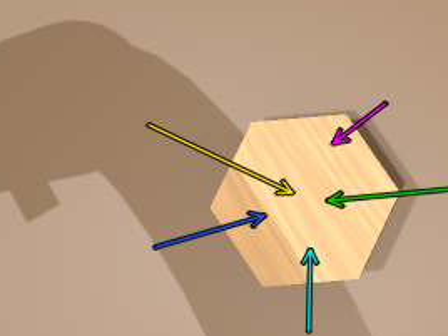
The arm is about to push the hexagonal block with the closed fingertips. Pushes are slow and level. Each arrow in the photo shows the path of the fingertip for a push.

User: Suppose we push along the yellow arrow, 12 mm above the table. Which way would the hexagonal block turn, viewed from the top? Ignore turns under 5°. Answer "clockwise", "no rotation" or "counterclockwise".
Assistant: no rotation

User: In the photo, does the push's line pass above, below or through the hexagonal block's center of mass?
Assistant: Through it

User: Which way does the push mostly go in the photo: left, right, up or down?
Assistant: right
